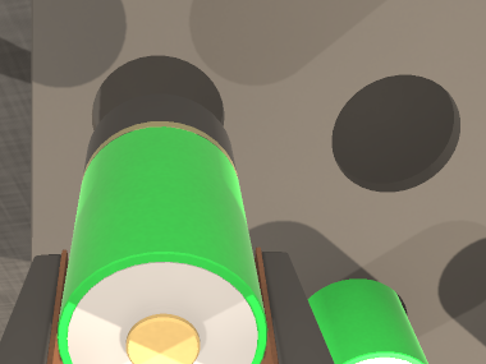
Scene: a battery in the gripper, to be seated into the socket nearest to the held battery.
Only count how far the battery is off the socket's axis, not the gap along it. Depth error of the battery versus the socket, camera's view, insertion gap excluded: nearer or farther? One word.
nearer
